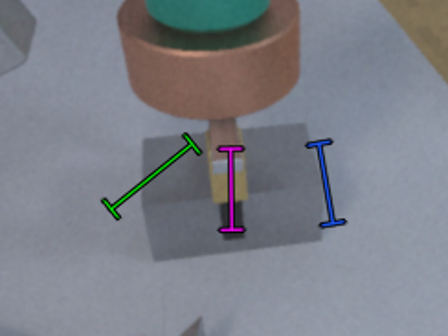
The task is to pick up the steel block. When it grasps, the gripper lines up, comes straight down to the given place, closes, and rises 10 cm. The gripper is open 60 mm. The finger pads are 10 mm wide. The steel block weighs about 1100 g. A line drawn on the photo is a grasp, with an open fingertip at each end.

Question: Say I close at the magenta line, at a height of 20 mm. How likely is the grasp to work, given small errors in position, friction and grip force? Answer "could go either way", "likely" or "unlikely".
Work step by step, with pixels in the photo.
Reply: Open fingertips: [230, 148] and [231, 229]
Way in: clear.
The fingers overlap it by 17 mm from their tips.
Width at the pads: 49 mm
Once gripped, the pads press on it about 5° from head-on.
Weight: about 1100 g
Center of mass: [232, 189], 1 mm horizontally from the middle of where it's gripped
The pads can hold that.
Answer: likely
